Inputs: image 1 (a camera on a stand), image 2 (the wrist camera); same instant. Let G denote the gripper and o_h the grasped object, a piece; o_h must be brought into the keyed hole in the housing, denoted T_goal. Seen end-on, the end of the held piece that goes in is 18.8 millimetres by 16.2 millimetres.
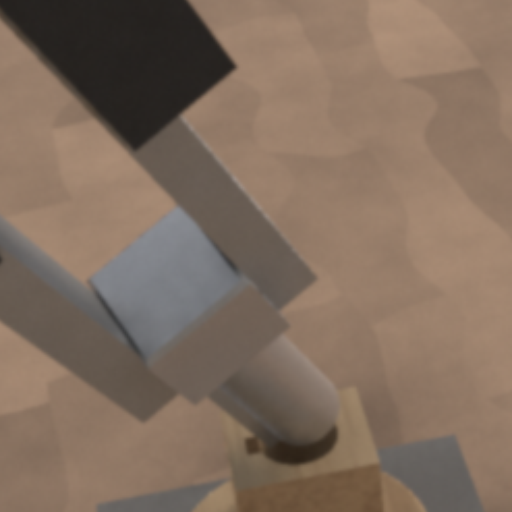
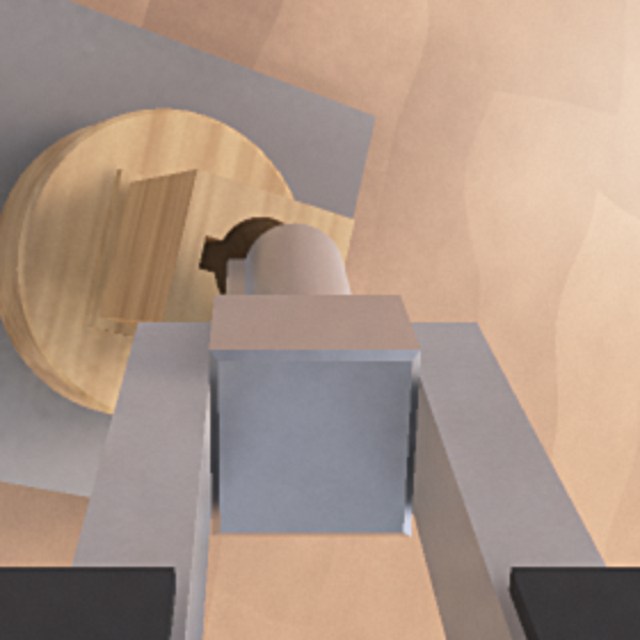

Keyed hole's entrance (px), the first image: (297, 436)
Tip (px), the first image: (303, 409)
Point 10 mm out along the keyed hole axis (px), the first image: (293, 402)
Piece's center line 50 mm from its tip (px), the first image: (207, 320)
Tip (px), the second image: (294, 271)
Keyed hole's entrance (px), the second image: (262, 269)
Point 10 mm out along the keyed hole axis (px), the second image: (290, 268)
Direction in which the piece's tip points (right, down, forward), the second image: [0.00, -0.36, 0.93]
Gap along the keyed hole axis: 7.4 mm
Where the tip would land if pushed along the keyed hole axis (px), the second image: (272, 272)
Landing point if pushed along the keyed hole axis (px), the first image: (307, 434)

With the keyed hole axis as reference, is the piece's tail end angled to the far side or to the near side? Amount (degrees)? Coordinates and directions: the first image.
Near side, 26.0°

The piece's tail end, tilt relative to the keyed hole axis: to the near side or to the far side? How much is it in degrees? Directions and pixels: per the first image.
Near side, 26.0°

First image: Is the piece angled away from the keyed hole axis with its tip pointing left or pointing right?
Right

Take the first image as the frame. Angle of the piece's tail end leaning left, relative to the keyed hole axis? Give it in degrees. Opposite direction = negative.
18.1

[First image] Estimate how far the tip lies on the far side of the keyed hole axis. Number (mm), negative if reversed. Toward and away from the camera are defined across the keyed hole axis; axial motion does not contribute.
0.2

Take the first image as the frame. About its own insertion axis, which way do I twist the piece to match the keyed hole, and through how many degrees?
Clockwise, through 18.3 degrees.

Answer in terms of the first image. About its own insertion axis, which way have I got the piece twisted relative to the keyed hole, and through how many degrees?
Counterclockwise, through 18.3 degrees.

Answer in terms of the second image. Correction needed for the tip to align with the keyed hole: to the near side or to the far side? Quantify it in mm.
Near side, 2.0 mm

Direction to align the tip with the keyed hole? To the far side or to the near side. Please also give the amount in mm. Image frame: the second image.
Near side, 2.0 mm
